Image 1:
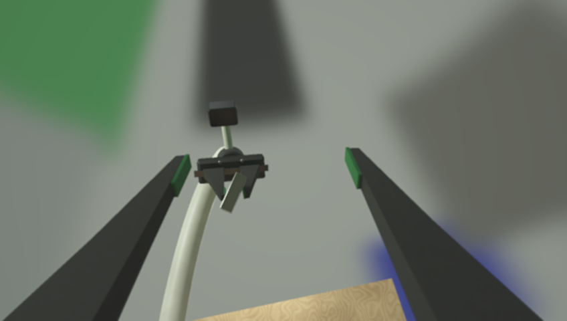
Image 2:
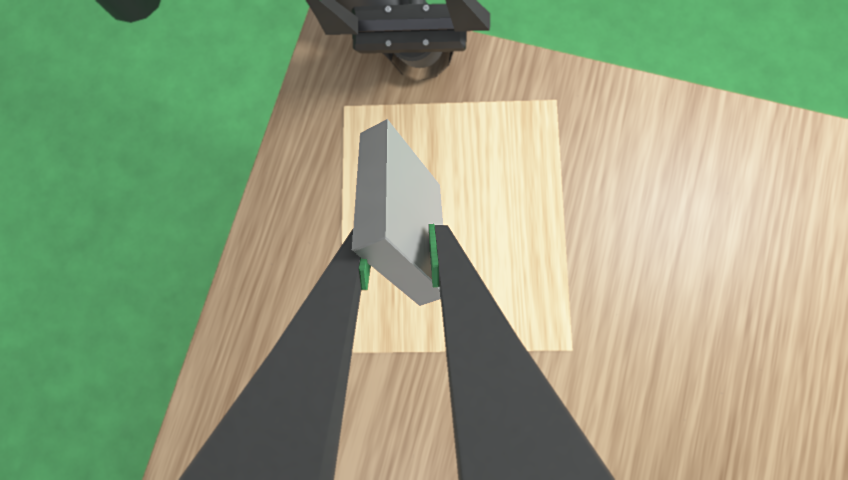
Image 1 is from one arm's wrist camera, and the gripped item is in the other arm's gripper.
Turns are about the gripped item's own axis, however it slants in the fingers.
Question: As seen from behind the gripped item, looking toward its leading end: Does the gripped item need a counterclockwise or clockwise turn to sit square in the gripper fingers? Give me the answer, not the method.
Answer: clockwise
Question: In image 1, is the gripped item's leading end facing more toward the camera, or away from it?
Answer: toward
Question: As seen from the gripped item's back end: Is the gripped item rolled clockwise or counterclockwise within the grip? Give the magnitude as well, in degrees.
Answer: counterclockwise, 29°
